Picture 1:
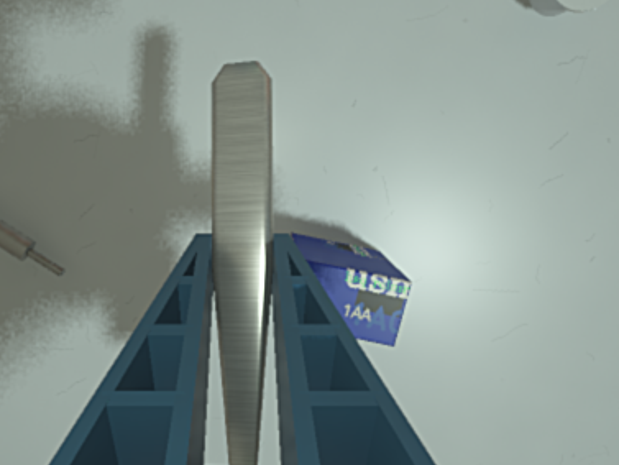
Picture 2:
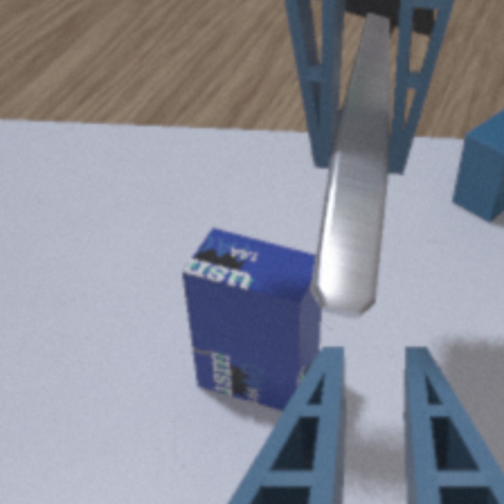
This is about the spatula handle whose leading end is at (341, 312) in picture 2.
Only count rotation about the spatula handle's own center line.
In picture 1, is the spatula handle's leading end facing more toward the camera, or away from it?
Away
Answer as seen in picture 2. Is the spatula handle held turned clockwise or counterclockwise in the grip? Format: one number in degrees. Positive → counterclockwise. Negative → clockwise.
-14
